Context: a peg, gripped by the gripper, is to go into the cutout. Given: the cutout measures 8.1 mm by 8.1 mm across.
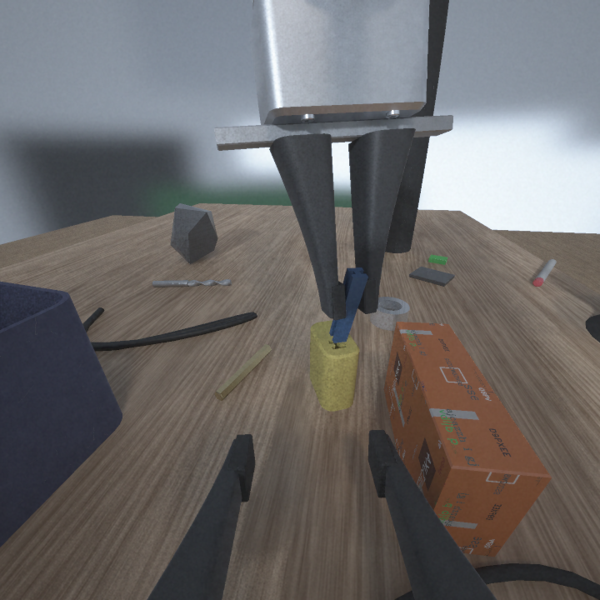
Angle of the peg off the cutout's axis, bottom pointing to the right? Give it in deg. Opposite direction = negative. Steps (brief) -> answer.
Bottom at (337, 337)
30 mm back along its center line: (350, 296)
If it were straight, that would be at (341, 288)
The difference has a component of 9.4 px to the right
At about 2.03 px/mm, that's 9.4 / 2.03 = 4.6 mm
Its upper end leans asin(4.6 / 30) = 9° that way, so its bottom points to the left
=> -9
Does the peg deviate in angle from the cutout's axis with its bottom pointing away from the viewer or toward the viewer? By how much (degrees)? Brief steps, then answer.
Bottom at (337, 337)
30 mm back along its center line: (350, 296)
If it were straight, that would be at (341, 288)
The difference has a component of 4.8 px toward the viewer
At about 0.89 px/mm, that's 4.8 / 0.89 = 5.4 mm
Its upper end leans asin(5.4 / 30) = 10° that way, so its bottom points away from the viewer
=> 10° away
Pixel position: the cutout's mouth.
(337, 343)
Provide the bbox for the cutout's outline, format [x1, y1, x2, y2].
[328, 338, 346, 349]
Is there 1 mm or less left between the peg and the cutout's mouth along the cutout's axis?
no
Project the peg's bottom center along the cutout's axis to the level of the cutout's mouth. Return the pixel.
(337, 343)
